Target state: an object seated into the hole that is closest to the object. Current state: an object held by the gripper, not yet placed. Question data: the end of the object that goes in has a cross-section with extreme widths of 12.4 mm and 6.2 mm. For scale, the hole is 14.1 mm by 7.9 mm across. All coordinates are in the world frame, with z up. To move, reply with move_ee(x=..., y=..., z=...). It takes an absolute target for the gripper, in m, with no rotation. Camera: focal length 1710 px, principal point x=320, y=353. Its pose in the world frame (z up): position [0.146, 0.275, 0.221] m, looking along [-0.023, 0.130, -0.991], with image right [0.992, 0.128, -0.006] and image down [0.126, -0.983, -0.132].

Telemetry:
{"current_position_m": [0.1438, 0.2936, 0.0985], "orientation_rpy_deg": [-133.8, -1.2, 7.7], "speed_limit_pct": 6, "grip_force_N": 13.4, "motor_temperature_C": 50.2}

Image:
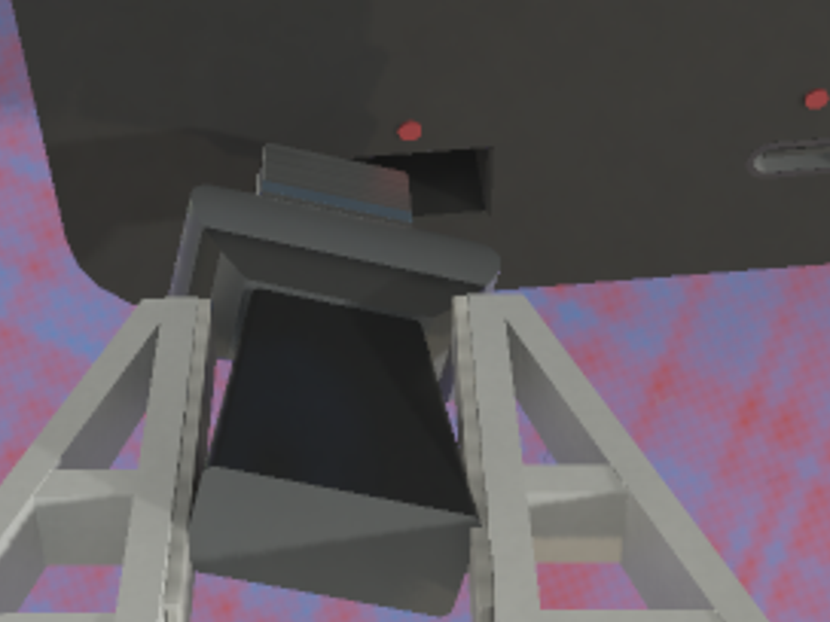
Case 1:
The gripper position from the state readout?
[0.1438, 0.2936, 0.0985]
